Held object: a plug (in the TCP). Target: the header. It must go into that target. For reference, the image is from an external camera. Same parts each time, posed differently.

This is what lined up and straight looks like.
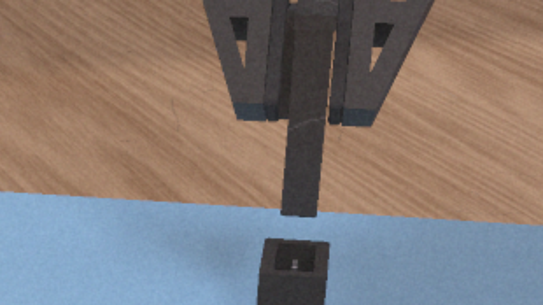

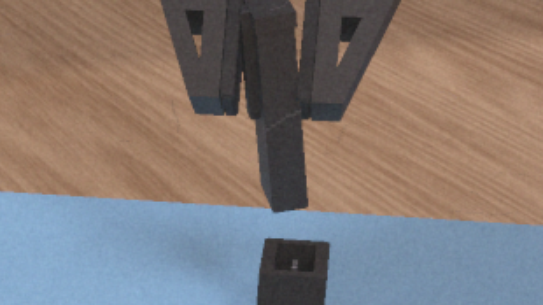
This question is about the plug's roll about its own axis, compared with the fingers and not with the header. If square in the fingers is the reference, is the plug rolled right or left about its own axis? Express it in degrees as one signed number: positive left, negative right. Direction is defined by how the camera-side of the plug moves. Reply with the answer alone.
-13
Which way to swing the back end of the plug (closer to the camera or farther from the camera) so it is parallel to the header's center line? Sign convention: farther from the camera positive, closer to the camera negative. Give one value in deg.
5
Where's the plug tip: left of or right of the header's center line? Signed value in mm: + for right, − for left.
-2.3
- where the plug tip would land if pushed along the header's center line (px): [279, 256]
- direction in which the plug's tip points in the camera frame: [0.17, 0.83, 0.53]

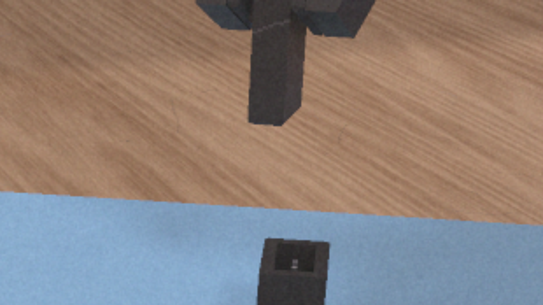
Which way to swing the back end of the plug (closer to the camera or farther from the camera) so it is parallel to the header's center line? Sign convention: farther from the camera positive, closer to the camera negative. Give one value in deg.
0
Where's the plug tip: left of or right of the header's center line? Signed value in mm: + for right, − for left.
-4.5
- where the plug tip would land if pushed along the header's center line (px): [264, 252]
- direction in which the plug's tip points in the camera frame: [0.02, 0.88, 0.48]

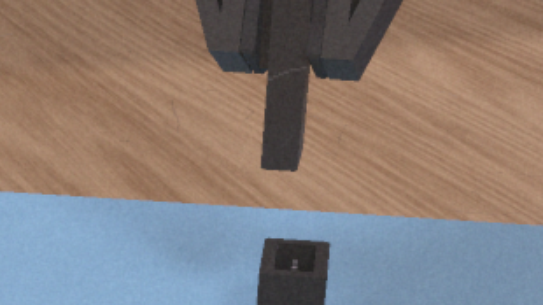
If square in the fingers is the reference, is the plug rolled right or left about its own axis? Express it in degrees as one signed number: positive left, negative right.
-3
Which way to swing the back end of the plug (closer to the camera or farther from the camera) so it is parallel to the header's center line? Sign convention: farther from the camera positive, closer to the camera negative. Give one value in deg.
0
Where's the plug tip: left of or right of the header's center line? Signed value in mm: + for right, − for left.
-3.0
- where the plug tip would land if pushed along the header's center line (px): [273, 261]
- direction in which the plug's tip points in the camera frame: [0.00, 0.88, 0.48]
